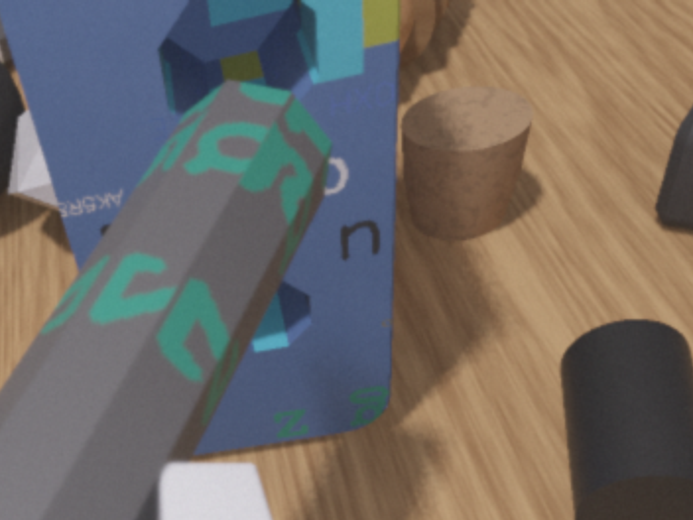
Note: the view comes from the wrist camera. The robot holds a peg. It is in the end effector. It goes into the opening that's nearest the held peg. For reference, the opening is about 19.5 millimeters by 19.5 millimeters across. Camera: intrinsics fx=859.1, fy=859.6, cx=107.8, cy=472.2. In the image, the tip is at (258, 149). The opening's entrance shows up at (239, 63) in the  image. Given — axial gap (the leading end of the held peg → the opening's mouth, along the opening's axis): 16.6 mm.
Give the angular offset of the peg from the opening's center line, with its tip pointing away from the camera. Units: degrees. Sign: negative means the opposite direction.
-1
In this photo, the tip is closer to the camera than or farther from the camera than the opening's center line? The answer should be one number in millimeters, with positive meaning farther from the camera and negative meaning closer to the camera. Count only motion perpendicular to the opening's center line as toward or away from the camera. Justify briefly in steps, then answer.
Tip at (258, 149), opening at (239, 63)
Gap along the axis ≈ 16.6 mm
Pushed straight in, it lands at (243, 84)
Its miss has a component of 21.4 px farther from the camera
Scale that way ≈ 7.64 px/mm
Offset = 21.4 / 7.64 = 2.8 mm
Final answer: 2.8
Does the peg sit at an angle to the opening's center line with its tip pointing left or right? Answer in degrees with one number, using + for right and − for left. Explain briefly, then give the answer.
Tip at (258, 149)
50 mm back along its center line: (60, 487)
If it were straight, that would be at (332, 474)
The difference has a component of 275.1 px left
At about 11.82 px/mm, that's 275.1 / 11.82 = 23.3 mm
Its back end leans asin(23.3 / 50) = 28° that way, so its tip points right
Final answer: 28
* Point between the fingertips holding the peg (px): (28, 501)
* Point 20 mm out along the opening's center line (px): (257, 142)
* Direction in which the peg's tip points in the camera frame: [0.43, -0.78, 0.46]
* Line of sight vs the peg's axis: 40°
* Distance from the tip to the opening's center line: 2.8 mm
